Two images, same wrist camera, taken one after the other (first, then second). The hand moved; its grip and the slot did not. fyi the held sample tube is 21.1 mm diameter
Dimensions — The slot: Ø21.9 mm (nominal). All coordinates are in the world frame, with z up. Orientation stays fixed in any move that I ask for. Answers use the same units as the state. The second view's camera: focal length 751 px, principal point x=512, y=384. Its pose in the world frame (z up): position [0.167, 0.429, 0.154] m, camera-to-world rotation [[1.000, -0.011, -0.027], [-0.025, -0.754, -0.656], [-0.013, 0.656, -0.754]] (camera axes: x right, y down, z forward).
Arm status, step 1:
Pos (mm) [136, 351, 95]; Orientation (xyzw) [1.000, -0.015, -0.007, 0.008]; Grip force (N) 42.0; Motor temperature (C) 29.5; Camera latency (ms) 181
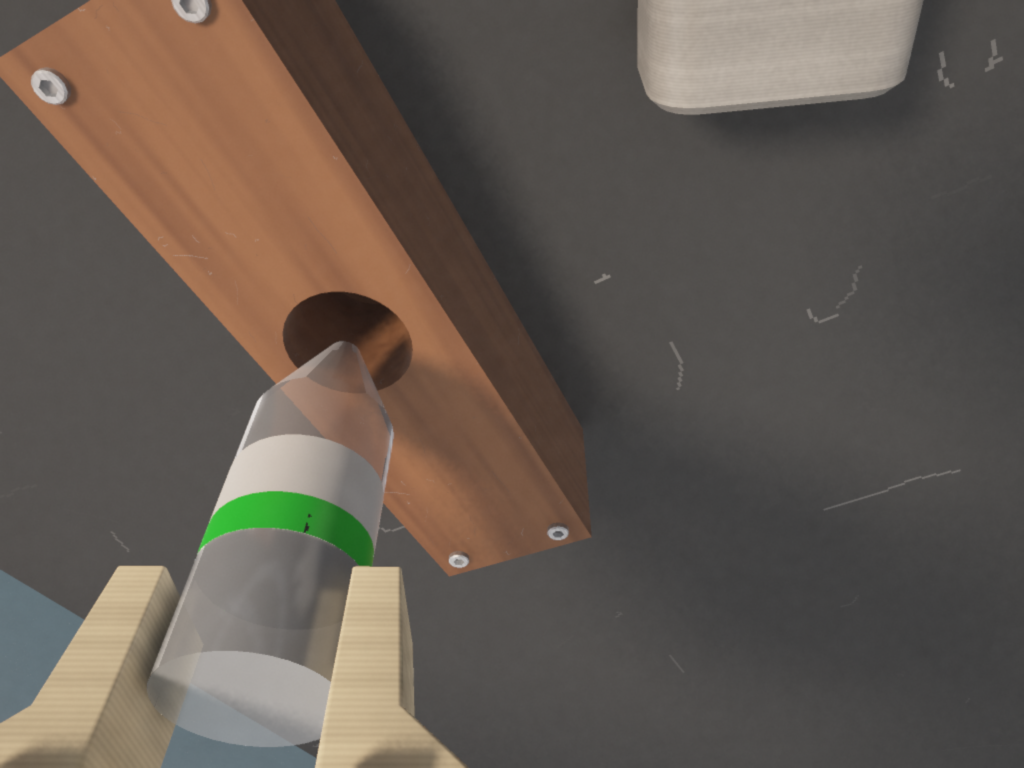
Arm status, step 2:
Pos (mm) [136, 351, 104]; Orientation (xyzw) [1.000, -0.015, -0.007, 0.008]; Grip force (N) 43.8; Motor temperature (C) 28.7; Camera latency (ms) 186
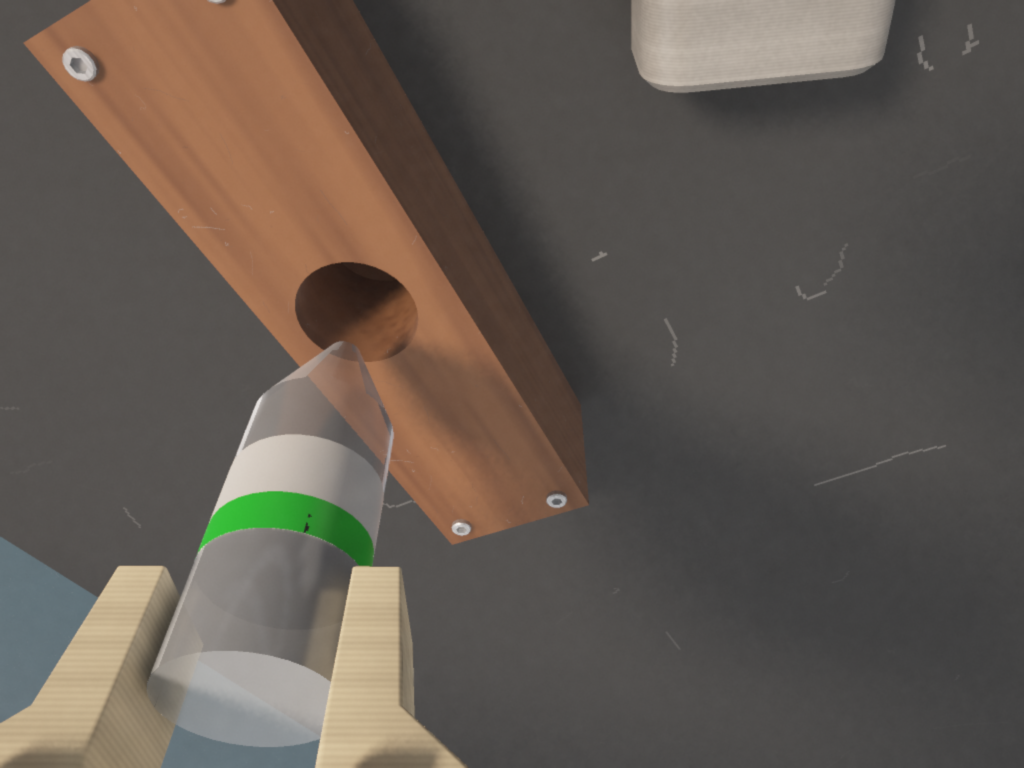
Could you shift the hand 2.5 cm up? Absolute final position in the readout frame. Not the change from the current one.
[136, 351, 129]
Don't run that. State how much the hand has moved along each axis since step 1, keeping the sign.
[0, 0, 9]
